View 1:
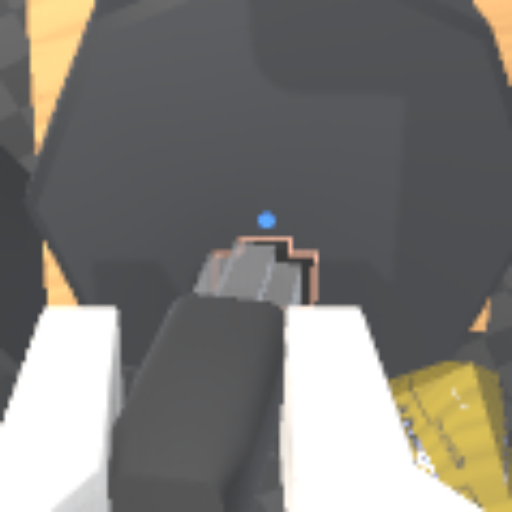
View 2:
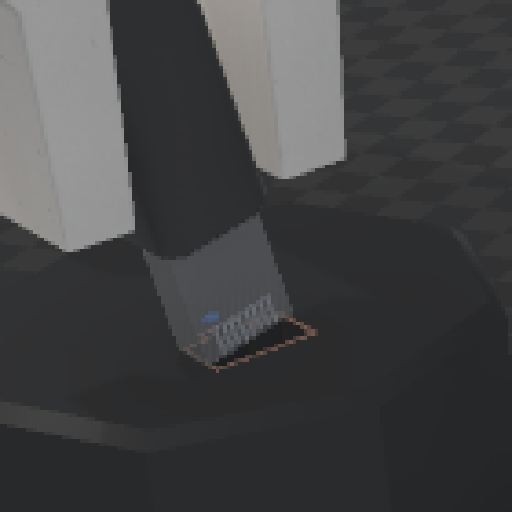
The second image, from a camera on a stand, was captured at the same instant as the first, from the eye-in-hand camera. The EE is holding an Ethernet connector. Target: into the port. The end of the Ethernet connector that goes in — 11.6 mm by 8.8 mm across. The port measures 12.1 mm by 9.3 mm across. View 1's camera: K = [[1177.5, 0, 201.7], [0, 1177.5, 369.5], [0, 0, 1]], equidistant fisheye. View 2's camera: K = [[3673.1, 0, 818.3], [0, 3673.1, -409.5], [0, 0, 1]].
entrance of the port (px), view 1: (264, 280)
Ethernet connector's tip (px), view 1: (255, 282)
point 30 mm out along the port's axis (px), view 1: (277, 420)
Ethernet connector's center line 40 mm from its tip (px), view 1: (180, 479)
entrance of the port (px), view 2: (249, 341)
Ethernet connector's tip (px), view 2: (236, 332)
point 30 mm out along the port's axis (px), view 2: (219, 90)
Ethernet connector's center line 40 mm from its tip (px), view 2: (126, 25)
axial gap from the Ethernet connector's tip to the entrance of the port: 1 mm
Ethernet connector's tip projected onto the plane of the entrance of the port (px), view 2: (237, 343)
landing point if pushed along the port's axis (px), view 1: (254, 277)
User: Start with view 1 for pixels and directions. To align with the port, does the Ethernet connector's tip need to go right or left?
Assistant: right
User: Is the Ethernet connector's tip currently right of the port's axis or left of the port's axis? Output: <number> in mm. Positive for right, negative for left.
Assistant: -1
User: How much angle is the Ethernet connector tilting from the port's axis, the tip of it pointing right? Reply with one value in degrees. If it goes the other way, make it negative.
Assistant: 13
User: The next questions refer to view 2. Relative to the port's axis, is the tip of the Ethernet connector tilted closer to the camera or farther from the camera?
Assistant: farther
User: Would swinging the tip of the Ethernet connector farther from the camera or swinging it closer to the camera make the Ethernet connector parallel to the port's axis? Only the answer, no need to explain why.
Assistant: closer
